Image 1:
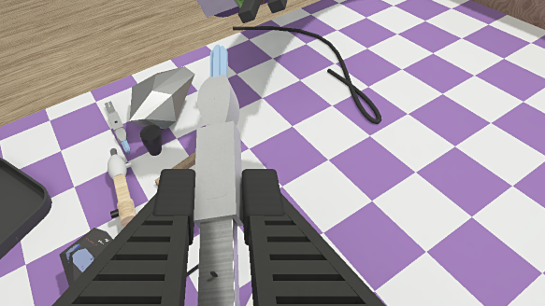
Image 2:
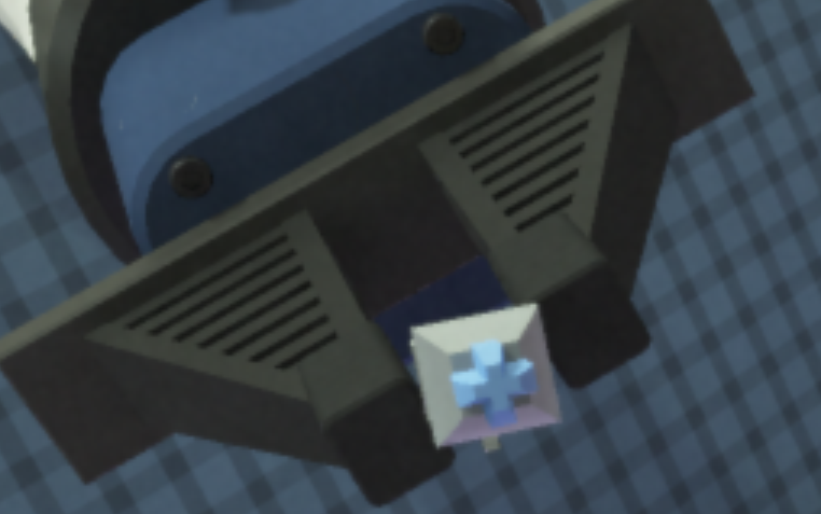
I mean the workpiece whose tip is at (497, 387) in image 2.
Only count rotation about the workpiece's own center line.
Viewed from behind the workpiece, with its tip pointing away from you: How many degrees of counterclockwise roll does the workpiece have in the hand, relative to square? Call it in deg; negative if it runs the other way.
19

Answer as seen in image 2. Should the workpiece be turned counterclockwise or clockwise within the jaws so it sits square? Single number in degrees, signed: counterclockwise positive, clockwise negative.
19

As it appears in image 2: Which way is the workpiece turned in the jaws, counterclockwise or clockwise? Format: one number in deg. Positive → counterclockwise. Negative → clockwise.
-19
